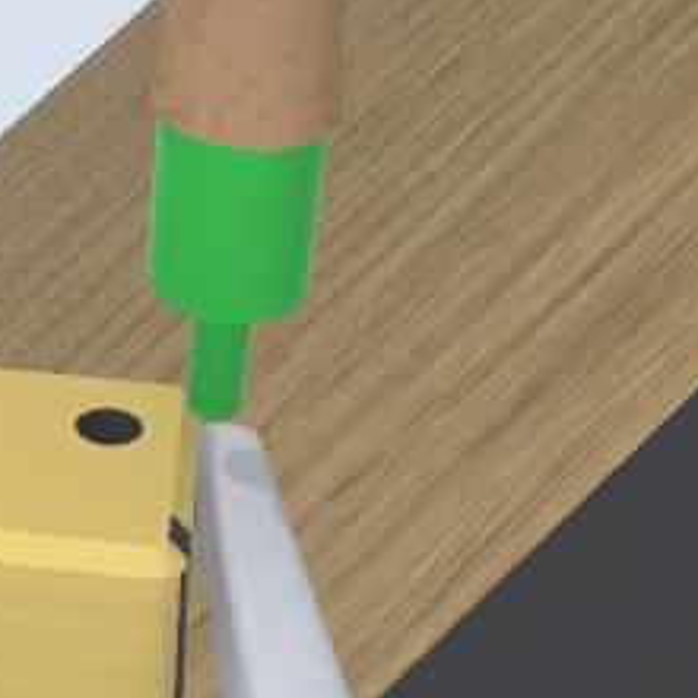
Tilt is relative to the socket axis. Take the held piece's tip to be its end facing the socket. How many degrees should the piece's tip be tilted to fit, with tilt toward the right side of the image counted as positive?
2°
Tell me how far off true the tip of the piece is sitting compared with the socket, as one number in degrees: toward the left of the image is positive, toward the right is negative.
2°
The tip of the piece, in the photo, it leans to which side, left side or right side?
left
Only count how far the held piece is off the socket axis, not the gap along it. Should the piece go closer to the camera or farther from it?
Closer
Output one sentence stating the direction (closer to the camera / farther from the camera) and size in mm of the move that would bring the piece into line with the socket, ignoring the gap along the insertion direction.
Move it 2.2 mm closer to the camera.
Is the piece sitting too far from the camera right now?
Yes
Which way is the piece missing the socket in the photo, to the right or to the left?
It's missing it to the right.
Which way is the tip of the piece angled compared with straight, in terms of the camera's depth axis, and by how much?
Away from the camera, 8°
